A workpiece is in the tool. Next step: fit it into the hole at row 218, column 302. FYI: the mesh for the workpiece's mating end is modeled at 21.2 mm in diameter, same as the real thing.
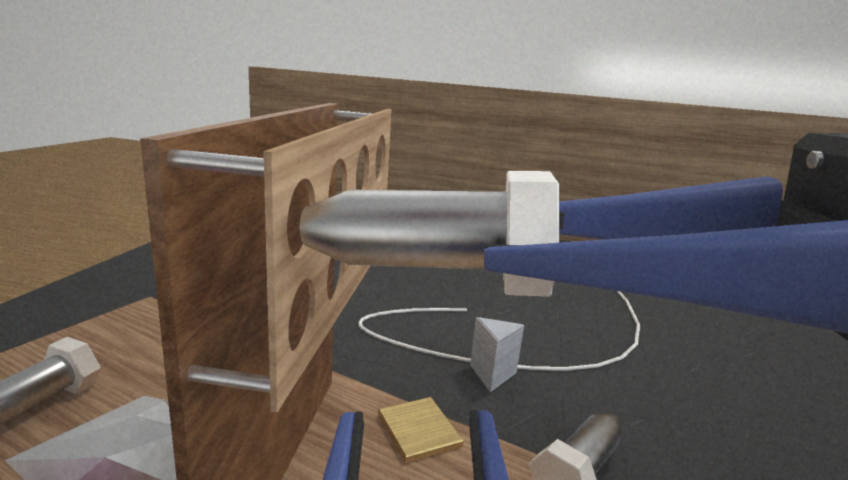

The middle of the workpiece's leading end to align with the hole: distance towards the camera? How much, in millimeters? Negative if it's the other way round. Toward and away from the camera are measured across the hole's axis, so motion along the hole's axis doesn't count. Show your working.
Tip at (307, 226), hole at (302, 218)
Gap along the axis ≈ 6.1 mm
Pushed straight in, it lands at (286, 223)
Its miss has a component of 15.0 px closer to the camera
Scale that way ≈ 1.19 px/mm
Offset = 15.0 / 1.19 = 12.6 mm
Answer: -12.6

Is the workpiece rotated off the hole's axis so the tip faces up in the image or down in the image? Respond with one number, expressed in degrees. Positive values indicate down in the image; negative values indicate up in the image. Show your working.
Tip at (307, 226)
50 mm back along its center line: (483, 230)
If it were straight, that would be at (482, 246)
The difference has a component of 16.0 px up in the image
At about 3.65 px/mm, that's 16.0 / 3.65 = 4.4 mm
Its back end leans asin(4.4 / 50) = 5° that way, so its tip points down in the image
Answer: 5

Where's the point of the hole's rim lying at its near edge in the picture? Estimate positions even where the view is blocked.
(287, 216)

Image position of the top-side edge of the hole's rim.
(306, 178)
